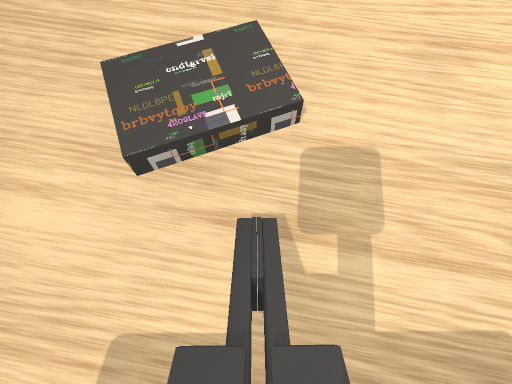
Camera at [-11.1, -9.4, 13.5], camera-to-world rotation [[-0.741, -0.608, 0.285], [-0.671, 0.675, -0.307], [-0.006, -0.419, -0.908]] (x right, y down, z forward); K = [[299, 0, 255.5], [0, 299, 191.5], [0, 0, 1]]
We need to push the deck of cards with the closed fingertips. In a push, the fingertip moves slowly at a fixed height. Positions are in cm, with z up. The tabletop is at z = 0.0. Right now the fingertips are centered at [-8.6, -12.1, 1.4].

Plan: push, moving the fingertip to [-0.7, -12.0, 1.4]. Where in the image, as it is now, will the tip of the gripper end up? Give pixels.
[138, 131]

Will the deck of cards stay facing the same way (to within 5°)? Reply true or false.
false

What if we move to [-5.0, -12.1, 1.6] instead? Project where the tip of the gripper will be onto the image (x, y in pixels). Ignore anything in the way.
[198, 180]

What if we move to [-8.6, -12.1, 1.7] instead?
[256, 230]
